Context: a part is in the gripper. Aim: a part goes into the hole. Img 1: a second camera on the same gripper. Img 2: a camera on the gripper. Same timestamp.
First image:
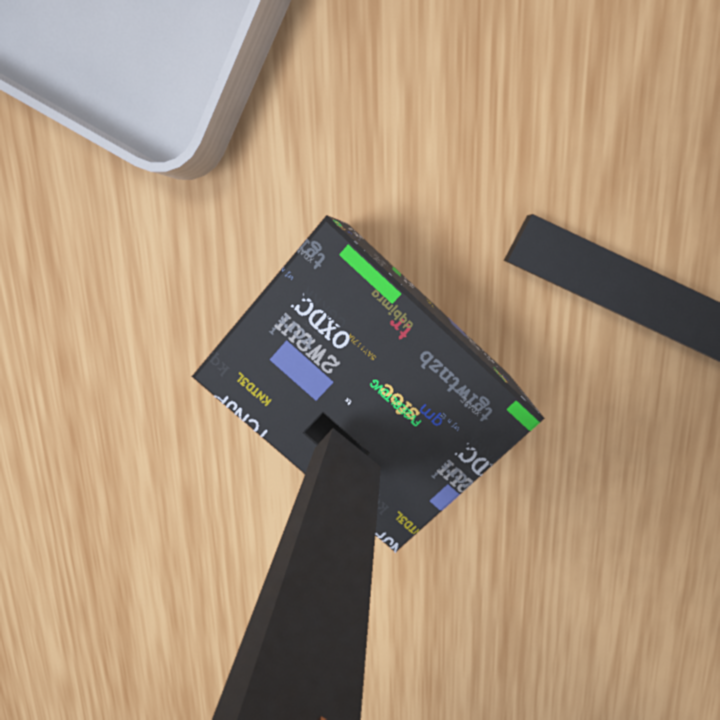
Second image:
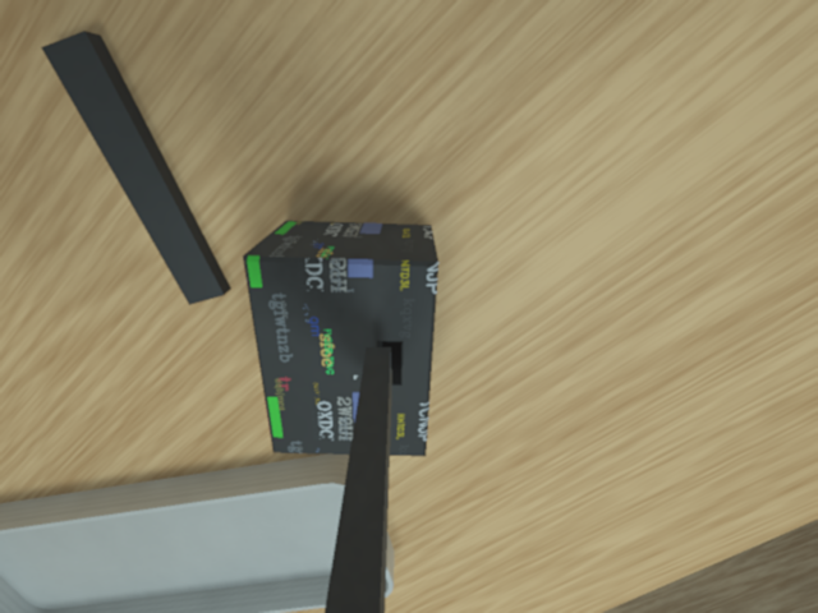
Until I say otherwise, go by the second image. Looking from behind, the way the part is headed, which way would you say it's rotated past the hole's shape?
Counterclockwise.
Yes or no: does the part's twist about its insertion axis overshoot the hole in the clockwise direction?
No
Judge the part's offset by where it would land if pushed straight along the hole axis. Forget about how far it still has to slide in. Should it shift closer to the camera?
No
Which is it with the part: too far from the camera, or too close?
Too close to the camera, 3.0 mm.
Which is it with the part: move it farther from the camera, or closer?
Move it farther from the camera, 3.0 mm.
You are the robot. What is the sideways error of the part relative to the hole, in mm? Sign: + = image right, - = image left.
-3.0 mm
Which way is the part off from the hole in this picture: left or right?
left
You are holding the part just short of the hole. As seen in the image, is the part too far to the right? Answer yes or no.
No
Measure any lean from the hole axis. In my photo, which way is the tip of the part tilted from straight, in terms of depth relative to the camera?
Away from the camera
